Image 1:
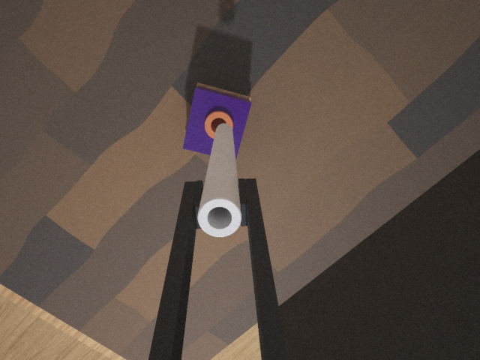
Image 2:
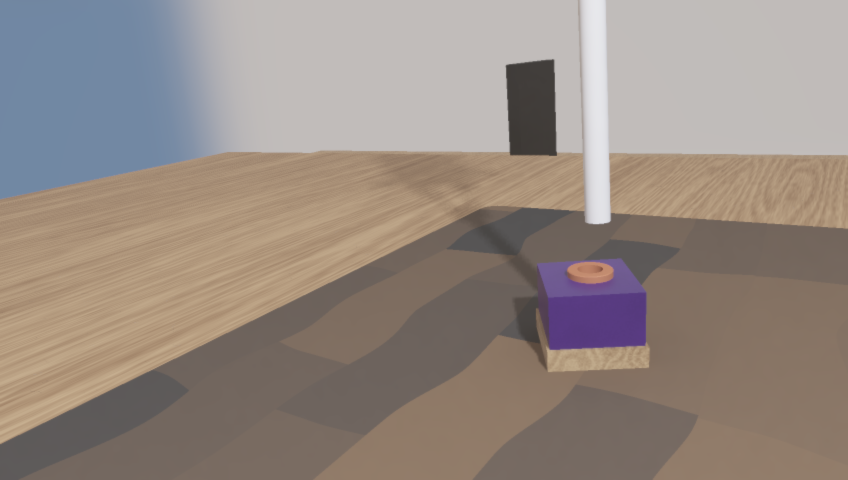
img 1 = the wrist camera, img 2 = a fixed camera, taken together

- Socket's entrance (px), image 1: (218, 125)
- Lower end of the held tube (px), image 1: (224, 131)
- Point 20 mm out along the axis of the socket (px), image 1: (218, 131)
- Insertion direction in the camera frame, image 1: [-0.04, -0.36, 0.93]
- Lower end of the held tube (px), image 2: (597, 220)
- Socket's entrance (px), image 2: (590, 269)
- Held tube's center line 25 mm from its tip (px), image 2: (596, 170)
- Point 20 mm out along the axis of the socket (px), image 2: (589, 230)
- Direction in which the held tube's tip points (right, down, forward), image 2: [0.10, 0.96, 0.24]
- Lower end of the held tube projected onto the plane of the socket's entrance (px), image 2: (598, 267)
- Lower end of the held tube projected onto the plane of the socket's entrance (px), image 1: (224, 125)

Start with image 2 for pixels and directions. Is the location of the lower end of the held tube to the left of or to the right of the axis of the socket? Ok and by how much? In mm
3.8 mm right

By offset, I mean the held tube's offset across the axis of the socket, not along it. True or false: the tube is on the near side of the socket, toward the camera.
False

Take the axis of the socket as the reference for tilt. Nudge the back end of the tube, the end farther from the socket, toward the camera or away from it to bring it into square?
Toward the camera

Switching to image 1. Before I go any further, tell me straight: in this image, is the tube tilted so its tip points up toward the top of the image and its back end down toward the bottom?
No
